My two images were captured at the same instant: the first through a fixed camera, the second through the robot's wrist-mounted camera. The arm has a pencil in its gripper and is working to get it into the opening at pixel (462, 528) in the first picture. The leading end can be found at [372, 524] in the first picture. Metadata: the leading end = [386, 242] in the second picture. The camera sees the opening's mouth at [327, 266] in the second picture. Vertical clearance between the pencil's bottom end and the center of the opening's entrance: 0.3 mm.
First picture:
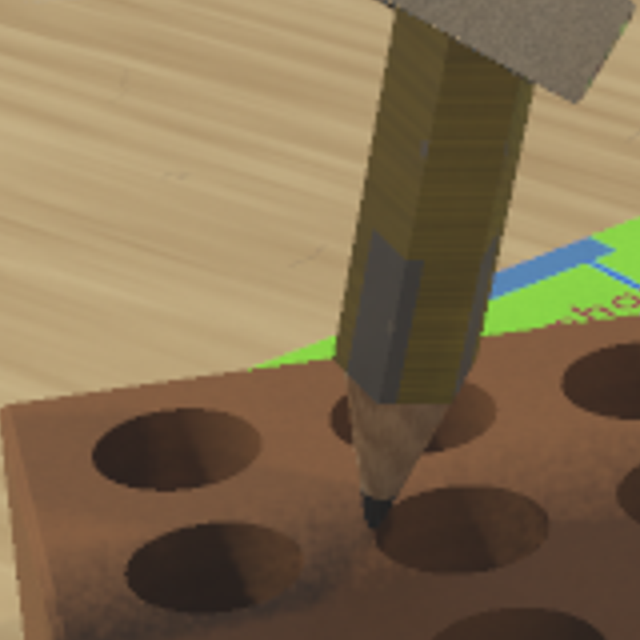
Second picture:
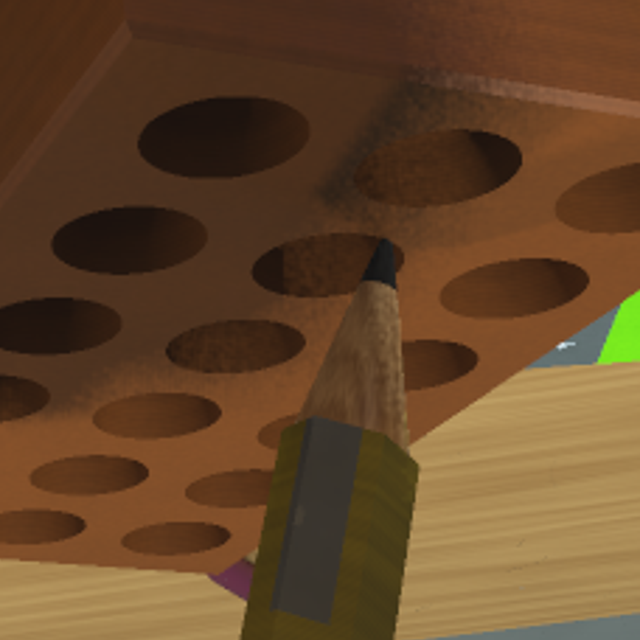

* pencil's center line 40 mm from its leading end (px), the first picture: [450, 128]
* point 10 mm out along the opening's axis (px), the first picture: [455, 412]
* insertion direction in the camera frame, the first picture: [0.03, 0.90, 0.44]
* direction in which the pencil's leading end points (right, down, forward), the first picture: [-0.18, 0.73, 0.66]
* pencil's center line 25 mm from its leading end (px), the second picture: [333, 543]
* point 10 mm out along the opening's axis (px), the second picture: [347, 381]
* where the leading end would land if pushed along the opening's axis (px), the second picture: [385, 238]
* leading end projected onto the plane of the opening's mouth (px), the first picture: [373, 527]
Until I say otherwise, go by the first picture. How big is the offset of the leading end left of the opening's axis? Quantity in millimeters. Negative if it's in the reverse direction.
+7
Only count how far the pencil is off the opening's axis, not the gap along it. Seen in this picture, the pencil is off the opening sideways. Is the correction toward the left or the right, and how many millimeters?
Toward the right, 7 mm
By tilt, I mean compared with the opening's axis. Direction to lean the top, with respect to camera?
Away from the camera.
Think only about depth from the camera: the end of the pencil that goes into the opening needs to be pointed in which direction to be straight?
Toward the camera
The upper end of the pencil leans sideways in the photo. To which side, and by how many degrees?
Right, 10.6°
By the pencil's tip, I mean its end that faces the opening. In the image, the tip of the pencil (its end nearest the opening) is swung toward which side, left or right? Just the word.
left
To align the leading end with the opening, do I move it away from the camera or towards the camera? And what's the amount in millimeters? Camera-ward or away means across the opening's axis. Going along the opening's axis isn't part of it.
towards, 1 mm
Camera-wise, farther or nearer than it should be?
Farther
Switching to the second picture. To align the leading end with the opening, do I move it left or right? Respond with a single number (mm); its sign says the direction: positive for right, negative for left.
-5
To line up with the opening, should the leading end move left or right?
left
